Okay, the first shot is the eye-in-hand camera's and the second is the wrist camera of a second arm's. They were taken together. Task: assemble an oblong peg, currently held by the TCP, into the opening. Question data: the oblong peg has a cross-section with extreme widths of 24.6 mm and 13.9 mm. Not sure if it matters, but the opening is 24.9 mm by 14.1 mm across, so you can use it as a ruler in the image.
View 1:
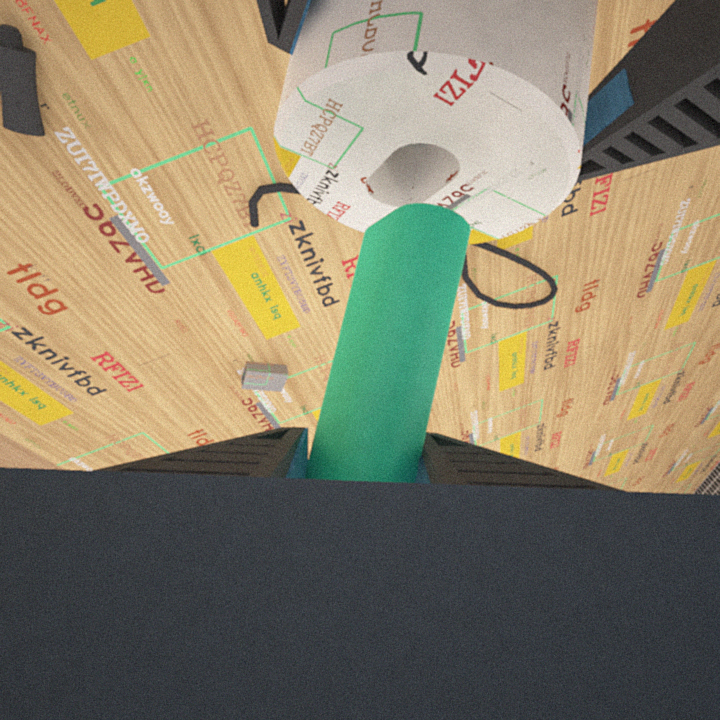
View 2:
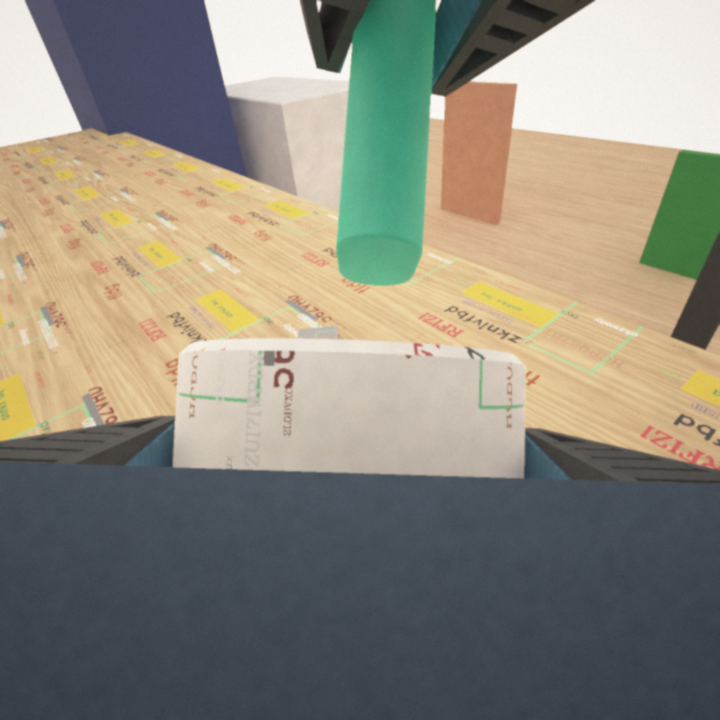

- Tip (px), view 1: (414, 230)
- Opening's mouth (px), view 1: (409, 179)
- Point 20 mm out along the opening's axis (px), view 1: (393, 270)
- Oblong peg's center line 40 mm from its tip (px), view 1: (363, 446)
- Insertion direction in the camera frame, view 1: [0.17, -0.97, 0.15]
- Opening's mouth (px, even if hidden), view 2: (365, 354)
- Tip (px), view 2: (377, 265)
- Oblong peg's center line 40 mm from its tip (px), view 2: (391, 54)
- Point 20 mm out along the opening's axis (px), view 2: (369, 250)
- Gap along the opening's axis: 14.9 mm
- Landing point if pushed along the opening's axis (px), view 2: (374, 352)
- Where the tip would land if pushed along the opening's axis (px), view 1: (426, 157)

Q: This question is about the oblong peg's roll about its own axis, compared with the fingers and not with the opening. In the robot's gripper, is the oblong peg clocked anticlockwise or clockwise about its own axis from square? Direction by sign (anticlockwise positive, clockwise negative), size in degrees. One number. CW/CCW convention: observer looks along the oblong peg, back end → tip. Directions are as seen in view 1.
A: -25

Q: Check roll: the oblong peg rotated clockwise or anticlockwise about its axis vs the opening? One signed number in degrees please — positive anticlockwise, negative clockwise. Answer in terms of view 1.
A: -1

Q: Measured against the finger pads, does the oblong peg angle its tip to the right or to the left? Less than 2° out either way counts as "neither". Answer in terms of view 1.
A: Right

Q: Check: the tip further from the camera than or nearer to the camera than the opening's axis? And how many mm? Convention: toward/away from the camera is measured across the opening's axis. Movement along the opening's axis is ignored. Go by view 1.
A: Nearer, 7.9 mm

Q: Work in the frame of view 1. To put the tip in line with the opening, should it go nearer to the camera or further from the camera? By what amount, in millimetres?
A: Further, 7.9 mm

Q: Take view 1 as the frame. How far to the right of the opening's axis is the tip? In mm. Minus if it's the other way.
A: 2.6

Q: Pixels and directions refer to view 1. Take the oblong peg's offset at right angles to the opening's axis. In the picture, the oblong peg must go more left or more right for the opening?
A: More left

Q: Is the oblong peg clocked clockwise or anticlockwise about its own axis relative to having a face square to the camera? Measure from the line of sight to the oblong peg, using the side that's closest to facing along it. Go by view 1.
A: Clockwise

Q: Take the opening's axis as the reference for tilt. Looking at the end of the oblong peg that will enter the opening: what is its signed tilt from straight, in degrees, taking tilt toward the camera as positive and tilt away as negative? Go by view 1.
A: 3°

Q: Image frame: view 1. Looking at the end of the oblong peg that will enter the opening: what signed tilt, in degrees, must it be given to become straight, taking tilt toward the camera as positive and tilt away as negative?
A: -3°

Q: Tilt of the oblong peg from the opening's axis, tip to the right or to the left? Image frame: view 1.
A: Right

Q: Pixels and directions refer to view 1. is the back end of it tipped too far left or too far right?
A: left

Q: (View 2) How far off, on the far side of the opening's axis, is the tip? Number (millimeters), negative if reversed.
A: -8.1

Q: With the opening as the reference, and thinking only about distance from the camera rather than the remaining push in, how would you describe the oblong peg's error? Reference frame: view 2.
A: Closer to the camera than the target
